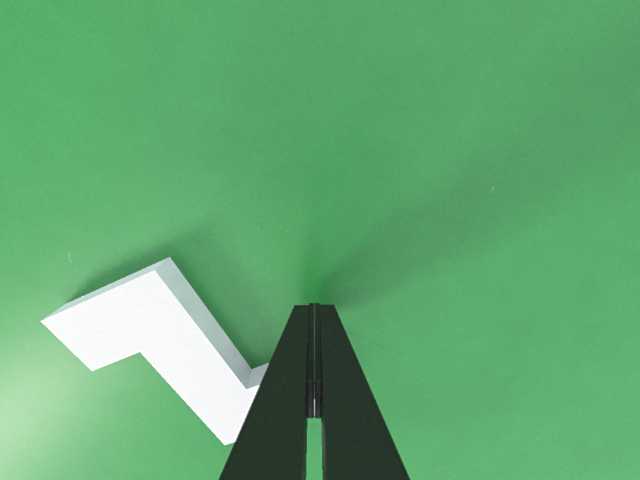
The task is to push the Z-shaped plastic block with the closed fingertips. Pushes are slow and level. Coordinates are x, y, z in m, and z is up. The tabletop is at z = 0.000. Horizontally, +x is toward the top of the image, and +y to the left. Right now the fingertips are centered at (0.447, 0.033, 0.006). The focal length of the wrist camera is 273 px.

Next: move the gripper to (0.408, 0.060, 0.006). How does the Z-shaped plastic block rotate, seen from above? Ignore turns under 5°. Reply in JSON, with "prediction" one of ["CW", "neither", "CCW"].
{"prediction": "CW"}
